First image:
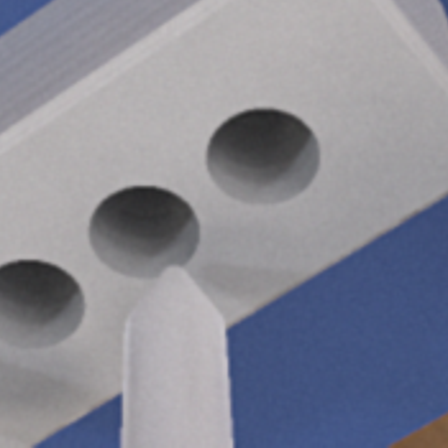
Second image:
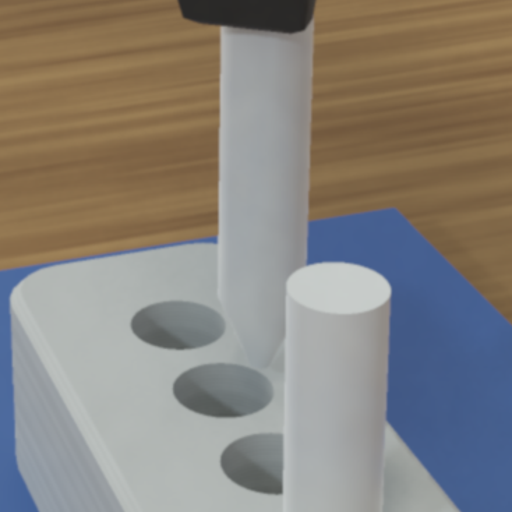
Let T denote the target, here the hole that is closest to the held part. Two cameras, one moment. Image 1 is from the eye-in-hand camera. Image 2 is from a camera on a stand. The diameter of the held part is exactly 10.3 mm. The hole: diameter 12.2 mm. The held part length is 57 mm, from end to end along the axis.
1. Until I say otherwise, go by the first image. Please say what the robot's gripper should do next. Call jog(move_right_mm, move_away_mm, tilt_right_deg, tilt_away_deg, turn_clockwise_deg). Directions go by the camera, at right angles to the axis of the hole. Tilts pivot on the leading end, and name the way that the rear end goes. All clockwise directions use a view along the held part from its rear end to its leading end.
jog(-3.3, -3.6, 0, 0, 0)
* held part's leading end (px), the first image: [174, 275]
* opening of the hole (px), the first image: [144, 232]
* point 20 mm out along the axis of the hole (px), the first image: [141, 355]
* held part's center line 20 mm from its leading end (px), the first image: [176, 406]
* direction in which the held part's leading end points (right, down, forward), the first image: [0.02, -0.37, 0.93]
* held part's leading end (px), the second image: [260, 363]
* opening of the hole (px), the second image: [223, 389]
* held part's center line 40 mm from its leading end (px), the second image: [266, 59]
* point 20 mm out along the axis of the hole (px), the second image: [223, 243]
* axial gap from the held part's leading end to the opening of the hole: 0.3 cm
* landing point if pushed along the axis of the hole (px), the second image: [259, 381]
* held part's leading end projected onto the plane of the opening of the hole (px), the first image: [174, 260]
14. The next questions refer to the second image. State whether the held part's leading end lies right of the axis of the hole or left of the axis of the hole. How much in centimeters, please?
right, 0.4 cm
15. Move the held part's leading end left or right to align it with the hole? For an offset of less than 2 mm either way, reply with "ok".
left
